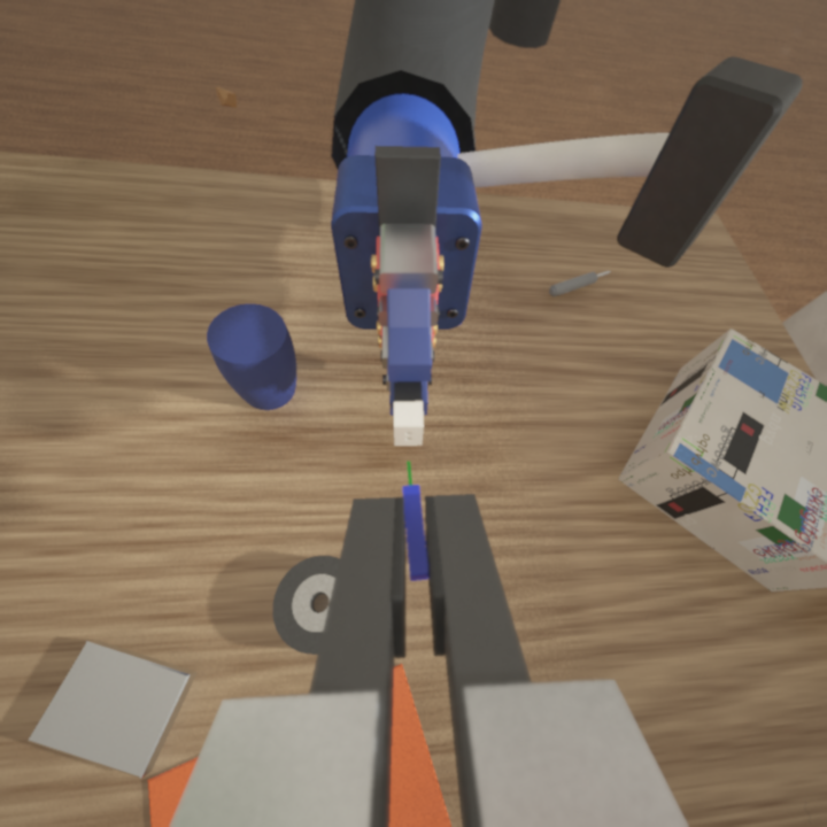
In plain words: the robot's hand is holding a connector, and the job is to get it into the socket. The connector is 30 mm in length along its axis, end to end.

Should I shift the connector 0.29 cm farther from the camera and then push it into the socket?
Not yet. Tilt the connector's rear end 3.8° left, pivoting on its tip. Roll it 2.0° clockwise, as seen from its rear end. Then make that move, and push it straight in.

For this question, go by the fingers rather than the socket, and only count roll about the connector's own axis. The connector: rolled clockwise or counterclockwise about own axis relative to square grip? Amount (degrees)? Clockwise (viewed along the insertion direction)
Hard to tell from this view: probably between 19.0° clockwise and 15.0° counterclockwise. A closer look or another angle would help.

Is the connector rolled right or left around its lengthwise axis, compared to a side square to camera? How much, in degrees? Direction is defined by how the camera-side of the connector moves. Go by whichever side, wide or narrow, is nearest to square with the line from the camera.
Unclear from this view: probably between 18.0° left and 16.0° right. A closer look or another angle would help.
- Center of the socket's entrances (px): [408, 436]
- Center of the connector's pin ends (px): [408, 464]
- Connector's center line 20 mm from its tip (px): [415, 536]
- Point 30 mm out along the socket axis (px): [410, 537]
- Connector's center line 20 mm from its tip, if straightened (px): [410, 536]
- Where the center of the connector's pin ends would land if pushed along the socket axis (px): [408, 431]
